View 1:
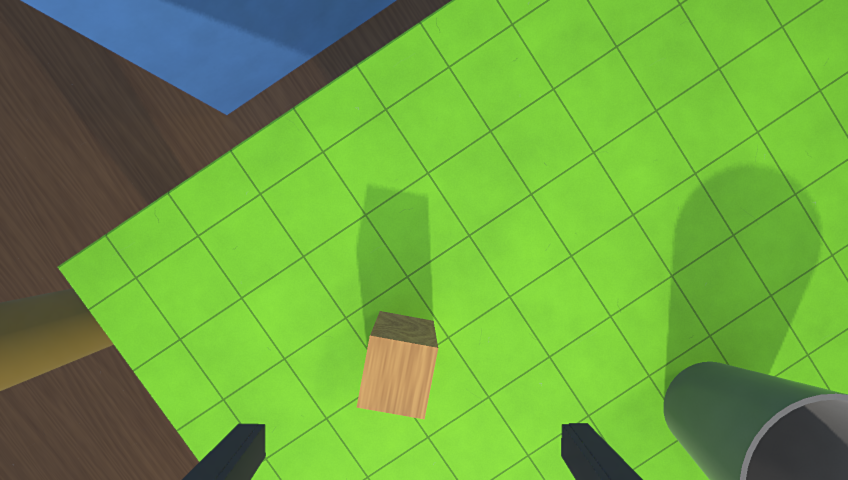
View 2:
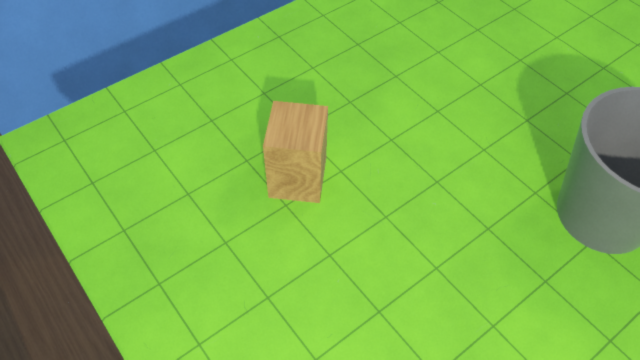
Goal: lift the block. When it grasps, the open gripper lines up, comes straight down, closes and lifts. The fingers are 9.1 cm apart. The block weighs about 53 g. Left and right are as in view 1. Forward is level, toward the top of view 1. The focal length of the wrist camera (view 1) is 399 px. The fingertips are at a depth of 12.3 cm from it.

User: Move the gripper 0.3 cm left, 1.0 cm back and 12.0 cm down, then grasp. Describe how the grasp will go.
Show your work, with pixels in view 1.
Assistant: Open fingertips: (335, 347) and (484, 348)
Their height above the table: 3.0 cm
Way in: clear.
The fingers overlap it by 2.9 cm from their tips.
Width at the pads: 3.9 cm
Once gripped, the pads press on it about 10° from head-on.
Weight: about 53 g
Center of mass: (399, 359), 0.7 cm horizontally from the middle of where it's gripped
The pads can hold that.
Answer: It's held firmly, and lifts cleanly.
